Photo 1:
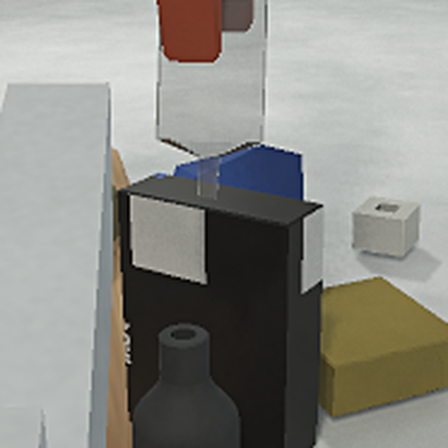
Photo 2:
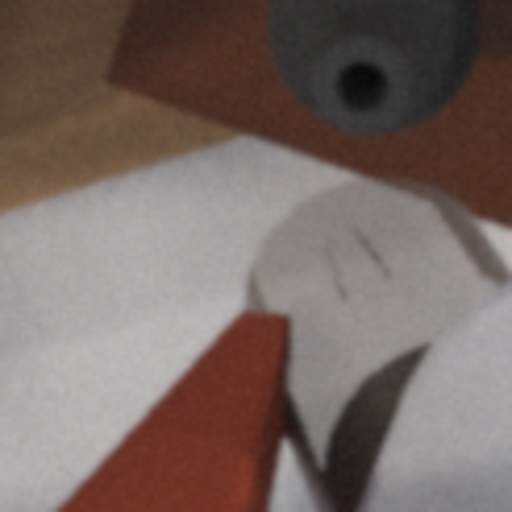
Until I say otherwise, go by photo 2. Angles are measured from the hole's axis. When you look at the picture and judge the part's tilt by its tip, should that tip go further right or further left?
The tip should go further right.
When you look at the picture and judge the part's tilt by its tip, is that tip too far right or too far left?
The tip is too far left.
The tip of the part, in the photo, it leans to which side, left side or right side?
left
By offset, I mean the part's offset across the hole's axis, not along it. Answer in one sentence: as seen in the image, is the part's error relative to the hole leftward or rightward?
Its error is rightward.
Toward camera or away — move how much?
5 mm toward the camera.
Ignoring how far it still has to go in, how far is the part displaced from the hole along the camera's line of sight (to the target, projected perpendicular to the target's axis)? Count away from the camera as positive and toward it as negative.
+5 mm
